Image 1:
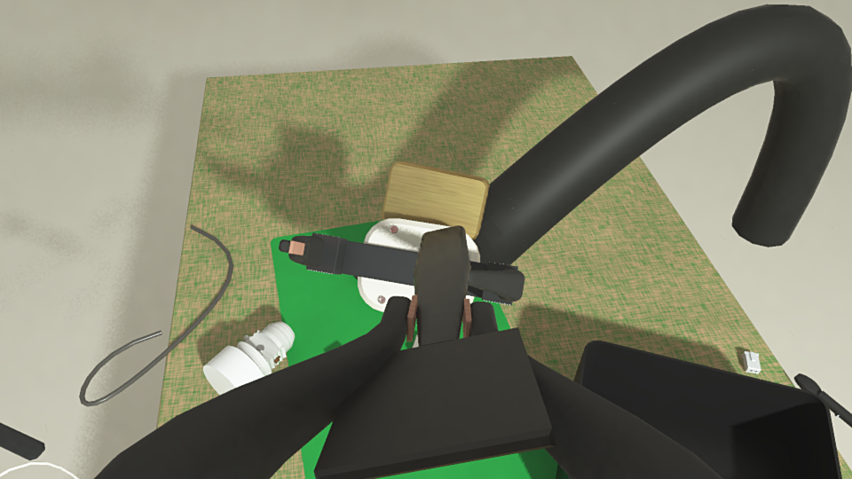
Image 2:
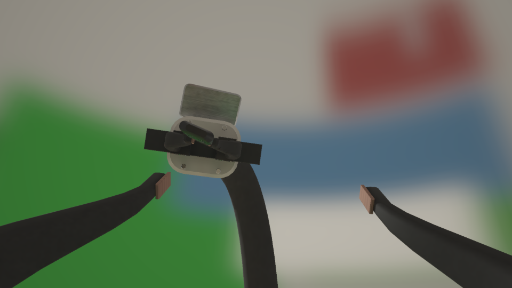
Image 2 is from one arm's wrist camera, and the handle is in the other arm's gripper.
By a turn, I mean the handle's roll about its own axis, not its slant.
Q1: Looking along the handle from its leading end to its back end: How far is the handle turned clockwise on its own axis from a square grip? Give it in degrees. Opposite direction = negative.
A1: 16
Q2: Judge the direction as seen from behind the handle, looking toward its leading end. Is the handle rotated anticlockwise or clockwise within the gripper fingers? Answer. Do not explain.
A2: Anticlockwise
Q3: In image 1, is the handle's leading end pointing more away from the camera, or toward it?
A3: Away
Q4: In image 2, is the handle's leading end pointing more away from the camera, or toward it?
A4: Toward
